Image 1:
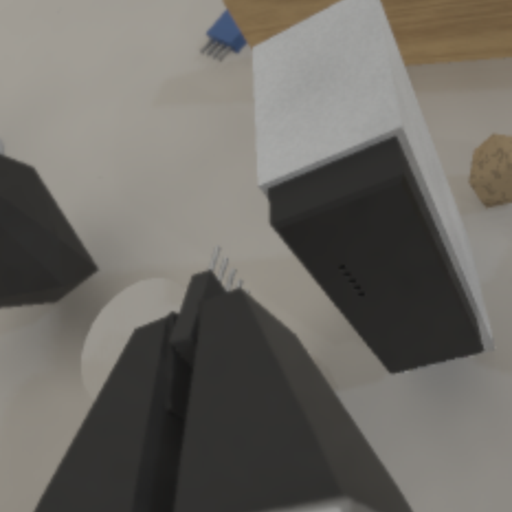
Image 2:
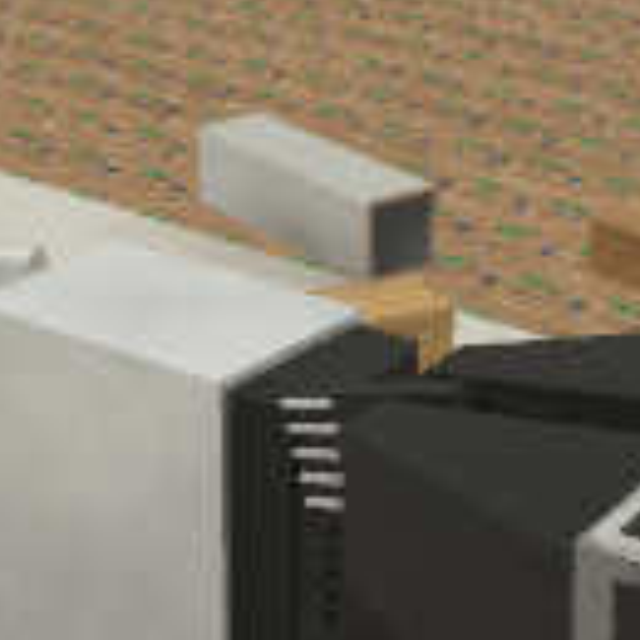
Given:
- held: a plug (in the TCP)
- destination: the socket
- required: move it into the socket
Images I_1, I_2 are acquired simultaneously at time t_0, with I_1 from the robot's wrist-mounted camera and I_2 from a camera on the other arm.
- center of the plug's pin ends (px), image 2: [297, 453]
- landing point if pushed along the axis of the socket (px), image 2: [251, 437]
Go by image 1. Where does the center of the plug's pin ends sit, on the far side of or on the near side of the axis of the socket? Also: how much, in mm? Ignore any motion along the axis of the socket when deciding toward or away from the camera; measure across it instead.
near side, 14.6 mm
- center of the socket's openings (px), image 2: [332, 575]
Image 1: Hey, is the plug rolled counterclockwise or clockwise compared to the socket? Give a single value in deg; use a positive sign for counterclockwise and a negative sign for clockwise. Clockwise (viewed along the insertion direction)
1
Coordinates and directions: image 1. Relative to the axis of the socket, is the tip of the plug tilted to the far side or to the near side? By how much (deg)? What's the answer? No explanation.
far side, 14 degrees
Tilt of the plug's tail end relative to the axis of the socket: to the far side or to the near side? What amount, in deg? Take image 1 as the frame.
near side, 14 degrees
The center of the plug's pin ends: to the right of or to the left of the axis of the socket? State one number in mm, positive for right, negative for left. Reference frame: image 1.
-20.8
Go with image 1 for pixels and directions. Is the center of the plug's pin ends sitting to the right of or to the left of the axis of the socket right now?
left
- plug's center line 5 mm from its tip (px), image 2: [334, 454]
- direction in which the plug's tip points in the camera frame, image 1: [0.18, -0.75, 0.64]
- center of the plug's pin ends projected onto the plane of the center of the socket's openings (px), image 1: [232, 243]
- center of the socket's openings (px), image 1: [352, 281]
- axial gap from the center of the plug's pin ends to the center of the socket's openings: 5.7 mm
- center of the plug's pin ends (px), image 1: [233, 270]
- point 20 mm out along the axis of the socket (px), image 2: [489, 633]
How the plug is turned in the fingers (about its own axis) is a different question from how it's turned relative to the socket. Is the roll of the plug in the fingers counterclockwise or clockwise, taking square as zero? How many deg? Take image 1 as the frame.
clockwise, 4 degrees
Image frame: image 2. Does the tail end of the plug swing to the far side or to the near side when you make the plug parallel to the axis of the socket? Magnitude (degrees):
far side, 12 degrees
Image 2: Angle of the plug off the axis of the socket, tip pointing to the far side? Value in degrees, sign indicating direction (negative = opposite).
12
